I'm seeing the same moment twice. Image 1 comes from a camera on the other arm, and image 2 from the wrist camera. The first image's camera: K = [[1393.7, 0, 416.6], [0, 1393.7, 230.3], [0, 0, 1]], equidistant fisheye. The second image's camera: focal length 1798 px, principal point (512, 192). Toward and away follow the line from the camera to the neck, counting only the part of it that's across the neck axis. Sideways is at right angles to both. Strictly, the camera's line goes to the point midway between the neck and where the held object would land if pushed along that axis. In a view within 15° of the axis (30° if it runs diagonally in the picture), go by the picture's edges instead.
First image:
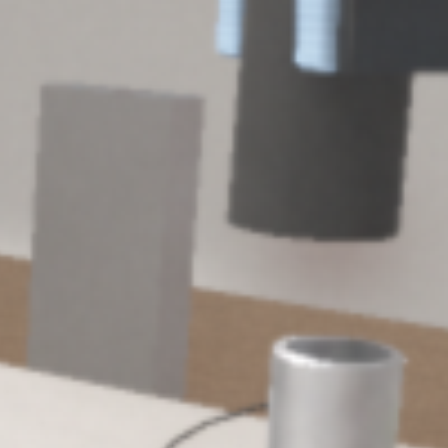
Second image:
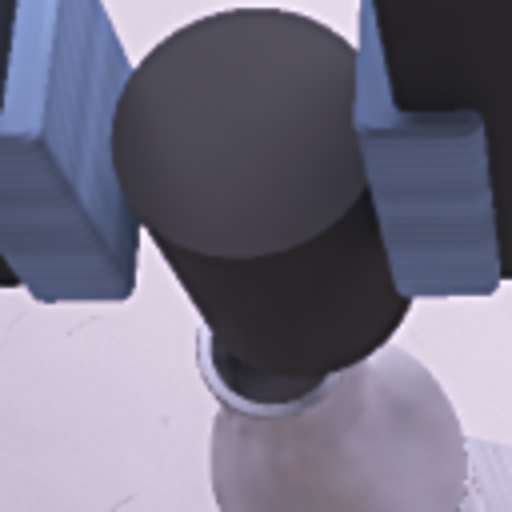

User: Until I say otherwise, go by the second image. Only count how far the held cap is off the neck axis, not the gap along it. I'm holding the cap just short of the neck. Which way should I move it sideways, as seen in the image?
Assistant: Left.
